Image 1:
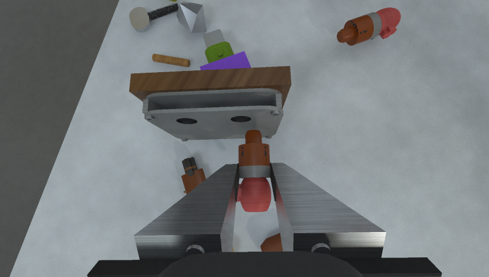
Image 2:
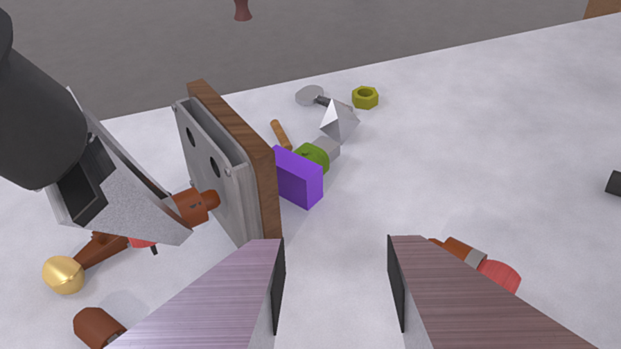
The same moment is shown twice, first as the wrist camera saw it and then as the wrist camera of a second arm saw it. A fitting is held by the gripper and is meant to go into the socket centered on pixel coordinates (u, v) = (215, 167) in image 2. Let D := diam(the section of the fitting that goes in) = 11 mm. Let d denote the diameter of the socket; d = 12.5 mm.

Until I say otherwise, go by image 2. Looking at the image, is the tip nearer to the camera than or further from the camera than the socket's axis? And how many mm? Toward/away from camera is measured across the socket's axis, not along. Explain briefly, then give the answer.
Image 2: tip at [217, 196], socket at [215, 167]
Image 1: tip at [253, 131], socket at [240, 119]
Let g be the gap along the axis, d the offset away from image 2's camera, and s the offset downward in image 2
s ≈ 15.2 mm
In image 2 it looks 5.1 mm out along the axis: 0.97 g + 0.25 d - 0.01 s = 5.1
In image 1 it looks 8.1 mm across the axis (right is positive): -0.7 d + 0.71 s = 8.1
Solving: g = 4.4 mm, d = 3.8 mm
Answer: 3.8 mm further
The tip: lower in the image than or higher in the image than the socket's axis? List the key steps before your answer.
Tip at [217, 196], socket at [215, 167]
Gap along the axis ≈ 4.4 mm
Pushed straight in, it lands at [224, 193]
Its miss has a component of 27.8 px toward the bottom of the picture
Scale that way ≈ 1.83 px/mm
Offset = 27.8 / 1.83 = 15.2 mm
Answer: Lower
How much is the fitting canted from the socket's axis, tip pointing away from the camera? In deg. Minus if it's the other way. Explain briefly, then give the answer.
If it were straight, the fitting would be seen about 77° from end-on
It's seen about 77° from end-on
Its tail end leans 77 - 77 = 0°
Answer: 0
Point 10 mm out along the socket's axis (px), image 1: [241, 135]
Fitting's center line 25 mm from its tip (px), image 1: [254, 169]
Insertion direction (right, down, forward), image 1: [-0.02, -0.98, 0.21]
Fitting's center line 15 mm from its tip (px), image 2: [191, 207]
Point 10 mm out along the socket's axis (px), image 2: [198, 174]
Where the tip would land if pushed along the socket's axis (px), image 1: [253, 125]
